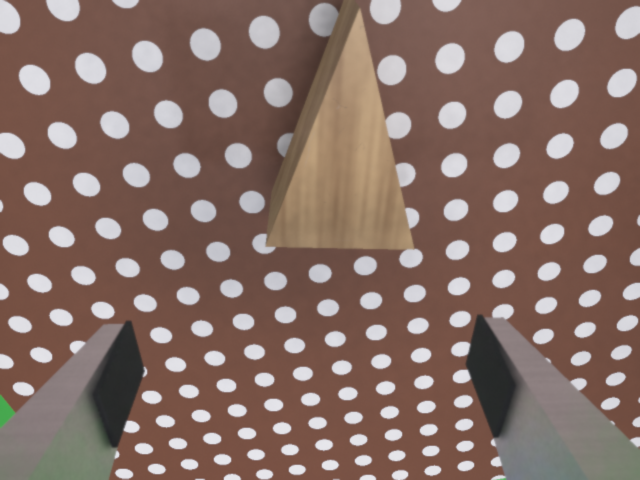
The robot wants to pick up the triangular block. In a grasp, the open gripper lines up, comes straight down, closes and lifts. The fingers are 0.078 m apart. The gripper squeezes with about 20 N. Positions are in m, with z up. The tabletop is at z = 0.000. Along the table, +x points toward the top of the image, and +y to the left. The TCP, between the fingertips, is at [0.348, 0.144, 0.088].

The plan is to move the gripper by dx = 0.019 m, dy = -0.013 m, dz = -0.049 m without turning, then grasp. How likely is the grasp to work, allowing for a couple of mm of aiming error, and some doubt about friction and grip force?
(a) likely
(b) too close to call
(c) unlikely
b

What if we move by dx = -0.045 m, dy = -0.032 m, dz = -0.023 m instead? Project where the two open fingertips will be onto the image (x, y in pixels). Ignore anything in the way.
[285, 392] and [522, 386]

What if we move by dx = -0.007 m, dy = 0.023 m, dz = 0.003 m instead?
[43, 381] and [376, 374]

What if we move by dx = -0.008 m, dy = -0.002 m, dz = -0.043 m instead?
[187, 265] and [431, 262]

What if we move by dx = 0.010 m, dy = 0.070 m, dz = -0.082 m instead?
[1, 165] and [219, 164]
